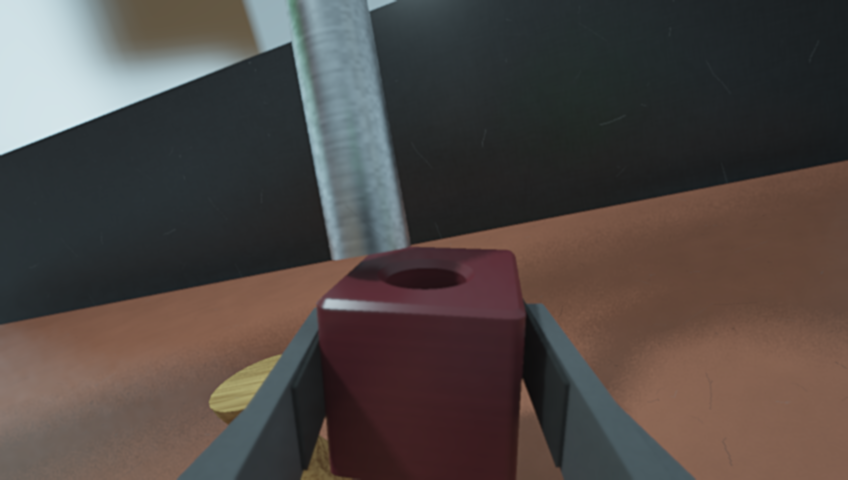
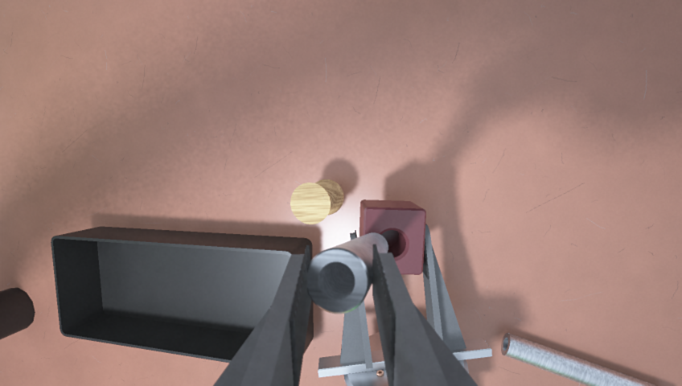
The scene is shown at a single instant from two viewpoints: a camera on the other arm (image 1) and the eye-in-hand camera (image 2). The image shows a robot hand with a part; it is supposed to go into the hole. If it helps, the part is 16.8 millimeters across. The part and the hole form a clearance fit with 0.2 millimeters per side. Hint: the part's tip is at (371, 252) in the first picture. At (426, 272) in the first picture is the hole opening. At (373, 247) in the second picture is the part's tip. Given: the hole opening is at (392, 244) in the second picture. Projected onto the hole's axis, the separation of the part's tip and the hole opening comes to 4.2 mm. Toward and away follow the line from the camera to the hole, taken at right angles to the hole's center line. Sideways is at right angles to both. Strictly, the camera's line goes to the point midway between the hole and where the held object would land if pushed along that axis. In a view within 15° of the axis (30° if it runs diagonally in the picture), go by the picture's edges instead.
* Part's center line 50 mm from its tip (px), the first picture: (329, 16)
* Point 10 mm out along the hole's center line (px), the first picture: (425, 226)
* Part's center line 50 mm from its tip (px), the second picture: (363, 256)
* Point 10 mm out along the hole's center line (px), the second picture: (395, 249)
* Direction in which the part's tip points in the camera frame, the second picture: [0.19, 0.08, 0.98]
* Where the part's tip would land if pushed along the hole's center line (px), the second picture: (372, 245)
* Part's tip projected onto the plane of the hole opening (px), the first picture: (372, 271)
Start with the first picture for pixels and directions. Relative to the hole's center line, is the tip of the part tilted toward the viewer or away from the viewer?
Toward
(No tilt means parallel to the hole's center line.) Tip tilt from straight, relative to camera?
13° toward the camera.
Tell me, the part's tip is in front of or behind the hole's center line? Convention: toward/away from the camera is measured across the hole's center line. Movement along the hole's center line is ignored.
Behind
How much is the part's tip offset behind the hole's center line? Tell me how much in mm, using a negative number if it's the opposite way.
2
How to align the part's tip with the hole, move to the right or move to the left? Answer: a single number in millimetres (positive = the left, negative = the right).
-11
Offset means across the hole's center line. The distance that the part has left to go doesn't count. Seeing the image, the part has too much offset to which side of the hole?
The left
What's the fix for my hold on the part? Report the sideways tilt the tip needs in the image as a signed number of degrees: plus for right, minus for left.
-8°
